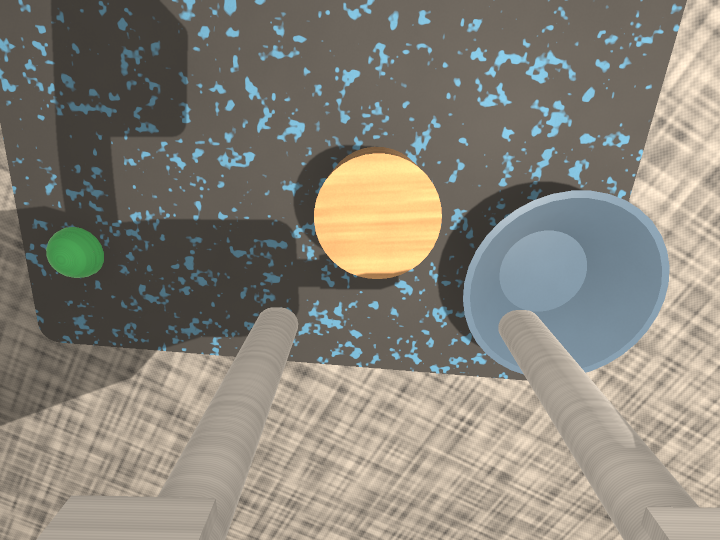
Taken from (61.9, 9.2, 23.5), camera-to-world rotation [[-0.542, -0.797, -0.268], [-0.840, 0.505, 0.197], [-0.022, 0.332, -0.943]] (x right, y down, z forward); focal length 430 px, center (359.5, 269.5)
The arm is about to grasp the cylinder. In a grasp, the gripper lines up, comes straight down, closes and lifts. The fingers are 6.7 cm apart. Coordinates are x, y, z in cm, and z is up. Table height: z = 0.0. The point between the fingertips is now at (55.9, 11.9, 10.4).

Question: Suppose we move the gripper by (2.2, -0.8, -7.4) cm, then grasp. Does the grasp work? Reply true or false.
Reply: true

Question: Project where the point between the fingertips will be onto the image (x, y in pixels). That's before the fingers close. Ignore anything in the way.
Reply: (378, 212)
